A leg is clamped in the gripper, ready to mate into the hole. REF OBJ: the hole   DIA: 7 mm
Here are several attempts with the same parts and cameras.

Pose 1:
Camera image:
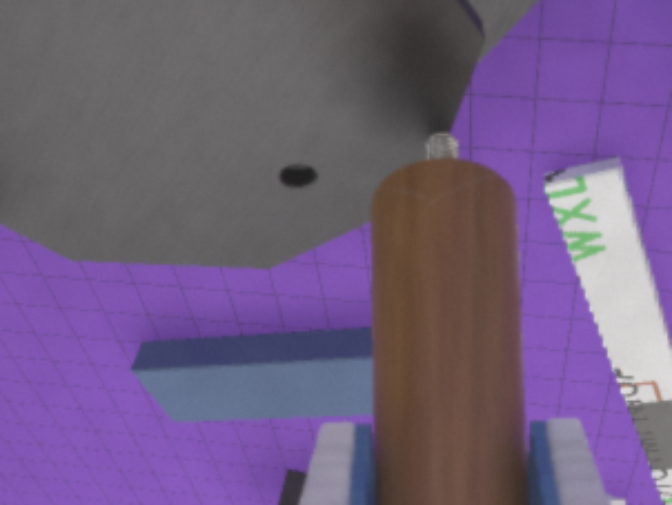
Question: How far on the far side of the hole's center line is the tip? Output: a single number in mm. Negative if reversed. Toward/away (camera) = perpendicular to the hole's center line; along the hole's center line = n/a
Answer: -6.8

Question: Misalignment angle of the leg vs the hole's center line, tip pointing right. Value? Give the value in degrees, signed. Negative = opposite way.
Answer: +5.9

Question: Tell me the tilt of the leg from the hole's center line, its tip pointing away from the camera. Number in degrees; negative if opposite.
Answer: +4.1
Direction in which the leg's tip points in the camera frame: [-0.02, -0.88, 0.47]

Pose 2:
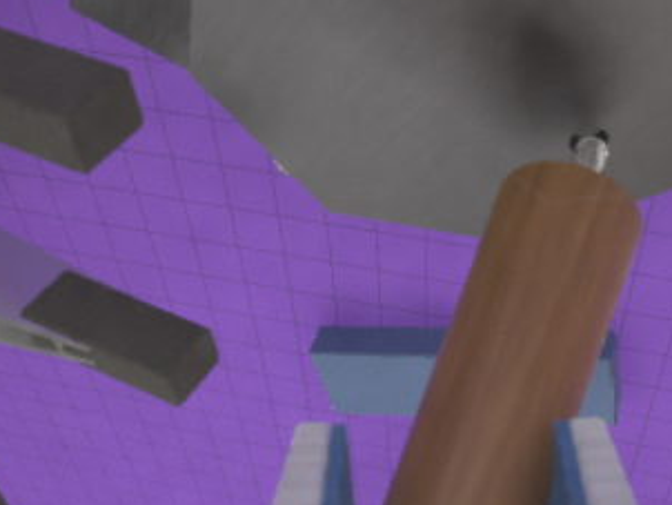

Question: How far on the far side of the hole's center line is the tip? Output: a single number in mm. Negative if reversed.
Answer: -2.9

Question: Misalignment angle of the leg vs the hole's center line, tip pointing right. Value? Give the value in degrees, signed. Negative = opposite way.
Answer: +20.5
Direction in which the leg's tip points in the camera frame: [0.33, -0.85, 0.40]

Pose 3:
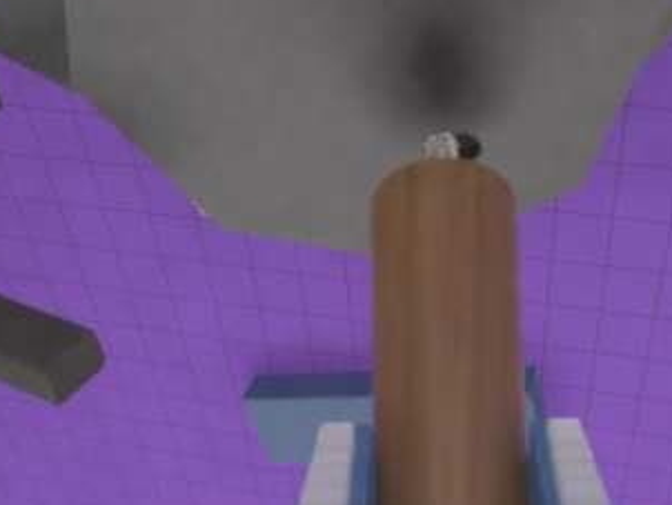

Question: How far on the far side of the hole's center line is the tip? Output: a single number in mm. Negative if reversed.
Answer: -6.1

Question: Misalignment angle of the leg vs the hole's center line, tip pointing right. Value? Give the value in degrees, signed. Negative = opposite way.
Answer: +0.5

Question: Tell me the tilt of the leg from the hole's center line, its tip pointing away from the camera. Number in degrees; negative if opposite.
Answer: -8.1
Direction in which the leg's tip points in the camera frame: [-0.02, -0.88, 0.47]

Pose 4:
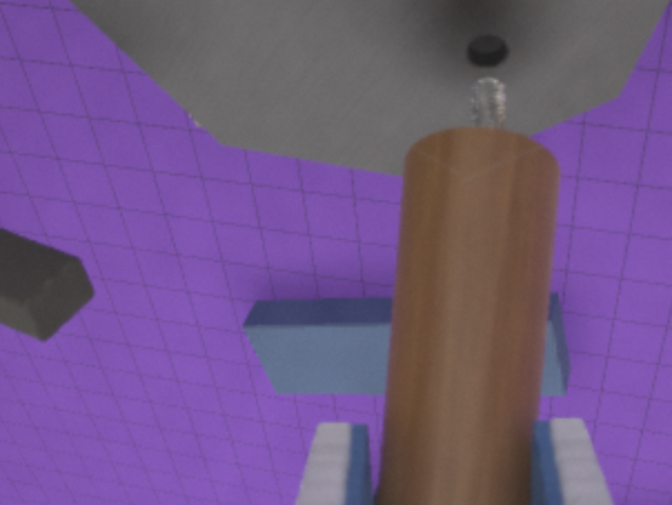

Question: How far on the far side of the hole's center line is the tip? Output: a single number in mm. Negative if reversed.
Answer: +1.4

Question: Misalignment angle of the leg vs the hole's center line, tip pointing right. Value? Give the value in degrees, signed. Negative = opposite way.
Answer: +7.6

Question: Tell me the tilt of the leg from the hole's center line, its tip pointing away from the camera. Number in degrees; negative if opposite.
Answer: -14.6
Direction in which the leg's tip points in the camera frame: [0.09, -0.96, 0.26]

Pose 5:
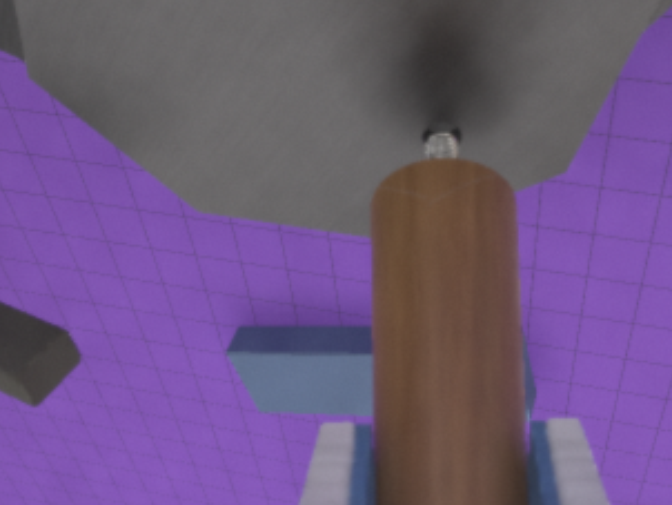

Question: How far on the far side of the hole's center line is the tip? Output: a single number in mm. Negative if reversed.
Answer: 0.0

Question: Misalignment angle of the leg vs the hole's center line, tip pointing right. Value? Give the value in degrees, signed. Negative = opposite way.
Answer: 0.0

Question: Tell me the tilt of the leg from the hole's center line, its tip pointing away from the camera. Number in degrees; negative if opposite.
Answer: 0.0
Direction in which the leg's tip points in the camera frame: [-0.02, -0.88, 0.47]

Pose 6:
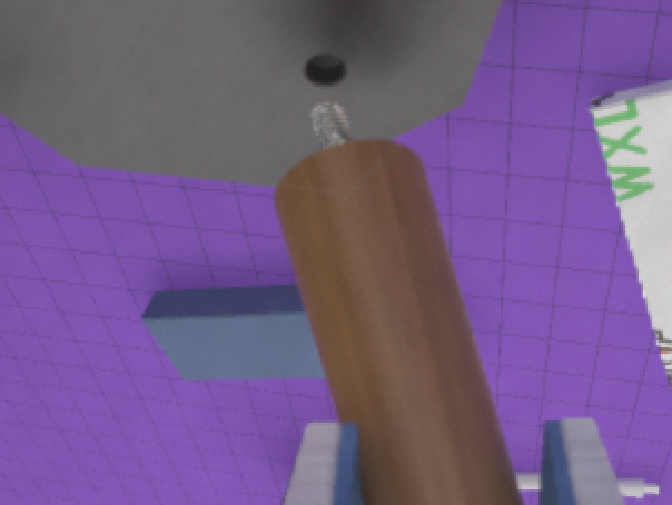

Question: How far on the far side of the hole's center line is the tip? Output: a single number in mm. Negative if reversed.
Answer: +1.6

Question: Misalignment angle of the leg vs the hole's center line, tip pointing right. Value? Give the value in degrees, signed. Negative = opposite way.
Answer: -12.6

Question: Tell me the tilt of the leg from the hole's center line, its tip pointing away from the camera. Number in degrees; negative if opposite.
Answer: -6.6
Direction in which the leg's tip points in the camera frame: [-0.28, -0.91, 0.29]

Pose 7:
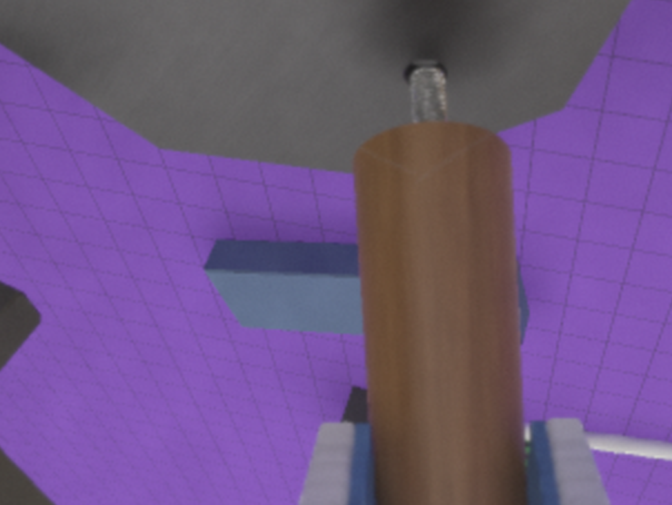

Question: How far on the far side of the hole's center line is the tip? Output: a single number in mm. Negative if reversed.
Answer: -0.1

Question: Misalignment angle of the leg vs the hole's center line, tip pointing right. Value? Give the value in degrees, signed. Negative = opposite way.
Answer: -1.9

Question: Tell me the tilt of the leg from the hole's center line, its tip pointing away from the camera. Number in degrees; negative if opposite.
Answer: -5.4
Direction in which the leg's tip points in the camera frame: [-0.05, -0.97, 0.22]

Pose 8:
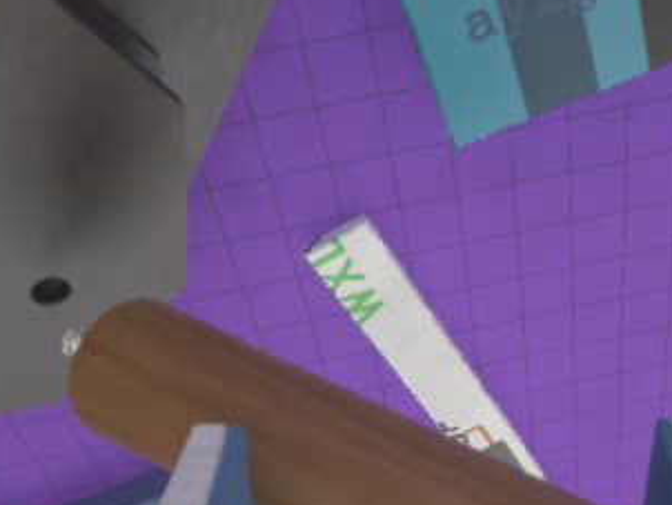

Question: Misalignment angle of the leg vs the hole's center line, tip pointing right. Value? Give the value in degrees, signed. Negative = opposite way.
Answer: -28.8

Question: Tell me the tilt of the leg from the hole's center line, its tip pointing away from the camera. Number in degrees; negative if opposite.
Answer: +15.6
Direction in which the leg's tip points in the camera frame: [-0.82, -0.34, 0.46]
